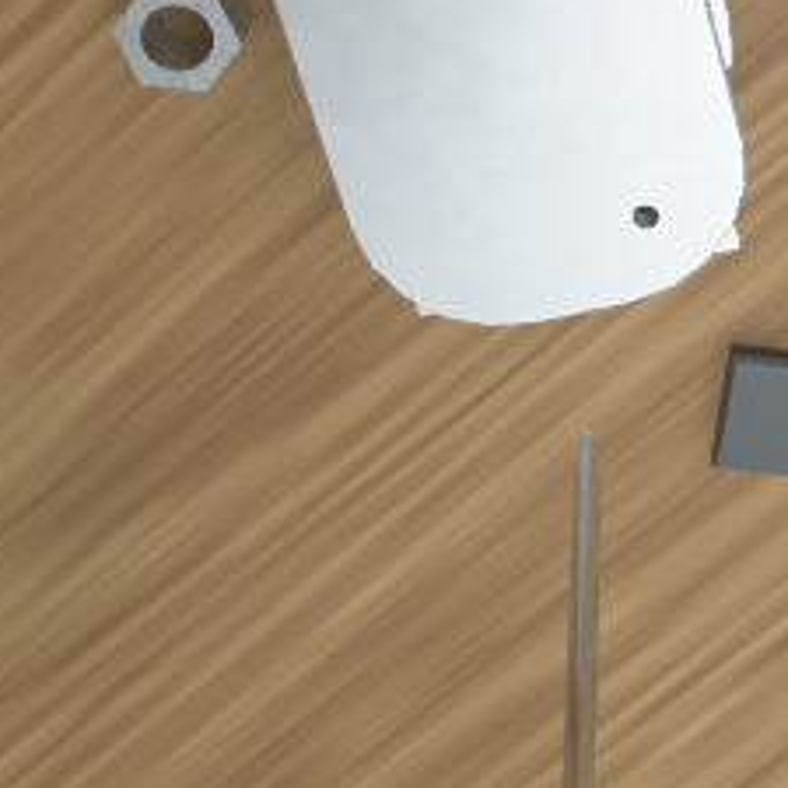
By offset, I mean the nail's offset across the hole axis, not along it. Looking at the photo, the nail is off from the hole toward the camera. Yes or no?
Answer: Yes
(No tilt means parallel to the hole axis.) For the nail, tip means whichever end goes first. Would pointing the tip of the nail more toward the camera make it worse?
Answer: Yes
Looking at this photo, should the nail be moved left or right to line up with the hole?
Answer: It should be moved right.
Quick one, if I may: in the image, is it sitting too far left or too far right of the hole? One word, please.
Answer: left
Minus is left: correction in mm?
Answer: 5 mm
